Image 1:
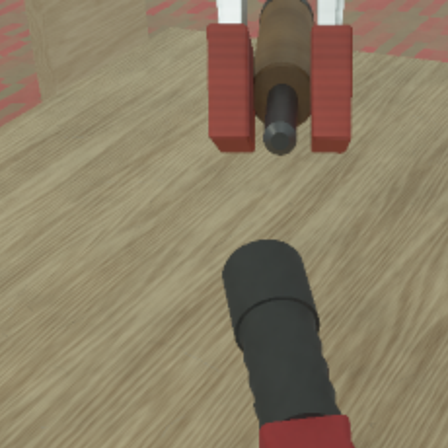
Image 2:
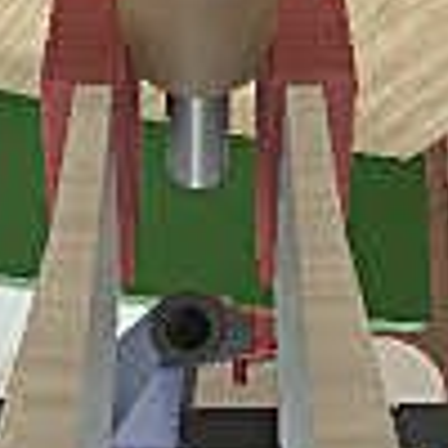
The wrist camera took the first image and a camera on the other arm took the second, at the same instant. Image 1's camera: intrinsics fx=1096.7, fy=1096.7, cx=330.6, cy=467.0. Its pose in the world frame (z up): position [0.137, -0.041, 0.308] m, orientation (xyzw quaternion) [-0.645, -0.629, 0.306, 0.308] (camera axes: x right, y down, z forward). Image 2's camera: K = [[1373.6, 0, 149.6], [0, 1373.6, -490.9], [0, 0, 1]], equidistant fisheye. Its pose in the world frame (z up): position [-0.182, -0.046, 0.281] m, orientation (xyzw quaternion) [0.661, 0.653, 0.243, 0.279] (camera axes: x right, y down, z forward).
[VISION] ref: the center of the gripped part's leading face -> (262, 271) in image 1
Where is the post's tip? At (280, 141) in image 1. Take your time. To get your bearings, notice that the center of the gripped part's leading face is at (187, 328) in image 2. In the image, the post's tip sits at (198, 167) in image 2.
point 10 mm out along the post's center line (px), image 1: (278, 159)
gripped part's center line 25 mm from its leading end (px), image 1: (296, 407)
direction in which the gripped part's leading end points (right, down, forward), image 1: [-0.20, -0.75, 0.63]
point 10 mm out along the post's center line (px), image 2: (197, 204)
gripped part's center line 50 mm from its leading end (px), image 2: (242, 335)
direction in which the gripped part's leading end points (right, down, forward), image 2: [-0.21, -0.57, -0.79]
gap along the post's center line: 55.9 mm
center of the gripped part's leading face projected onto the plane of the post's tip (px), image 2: (185, 167)
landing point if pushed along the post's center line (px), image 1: (272, 141)
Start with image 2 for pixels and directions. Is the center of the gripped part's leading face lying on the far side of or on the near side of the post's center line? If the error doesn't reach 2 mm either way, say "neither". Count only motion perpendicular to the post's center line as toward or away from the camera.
neither
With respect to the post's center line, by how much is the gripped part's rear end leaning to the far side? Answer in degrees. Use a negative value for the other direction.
16
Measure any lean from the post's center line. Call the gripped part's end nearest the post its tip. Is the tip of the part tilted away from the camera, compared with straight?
No
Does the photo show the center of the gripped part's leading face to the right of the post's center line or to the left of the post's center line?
left
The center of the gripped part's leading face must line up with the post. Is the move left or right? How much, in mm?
right, 1.2 mm
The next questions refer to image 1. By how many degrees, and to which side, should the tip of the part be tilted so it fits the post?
12° to the right
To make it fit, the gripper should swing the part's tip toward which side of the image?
Right
